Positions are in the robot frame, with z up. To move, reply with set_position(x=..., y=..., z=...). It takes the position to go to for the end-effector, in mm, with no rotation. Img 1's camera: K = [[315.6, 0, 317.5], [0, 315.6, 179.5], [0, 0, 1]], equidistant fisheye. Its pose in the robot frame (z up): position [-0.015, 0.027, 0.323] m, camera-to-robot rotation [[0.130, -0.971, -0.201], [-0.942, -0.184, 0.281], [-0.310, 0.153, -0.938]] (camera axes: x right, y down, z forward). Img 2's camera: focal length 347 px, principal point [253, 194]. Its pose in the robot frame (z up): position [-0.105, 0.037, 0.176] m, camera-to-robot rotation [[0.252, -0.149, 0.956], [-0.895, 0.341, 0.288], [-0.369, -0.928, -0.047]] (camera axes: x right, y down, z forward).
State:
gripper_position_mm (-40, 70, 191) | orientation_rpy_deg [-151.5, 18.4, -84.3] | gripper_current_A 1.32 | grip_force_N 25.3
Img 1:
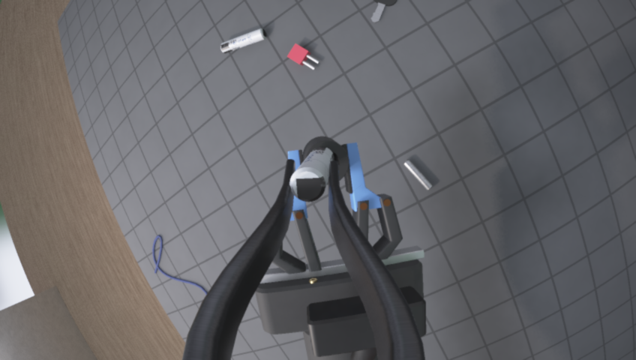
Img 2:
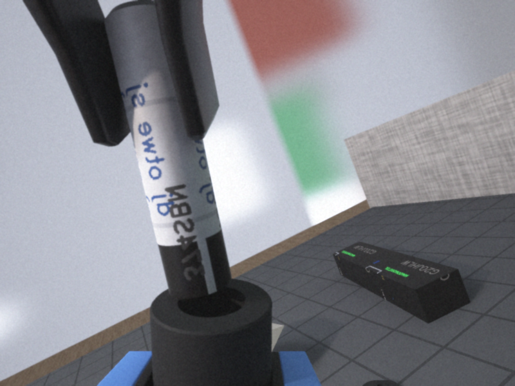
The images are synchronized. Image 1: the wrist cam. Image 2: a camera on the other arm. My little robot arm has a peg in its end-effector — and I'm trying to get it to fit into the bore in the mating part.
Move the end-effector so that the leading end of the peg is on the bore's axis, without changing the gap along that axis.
set_position(x=-42, y=67, z=190)
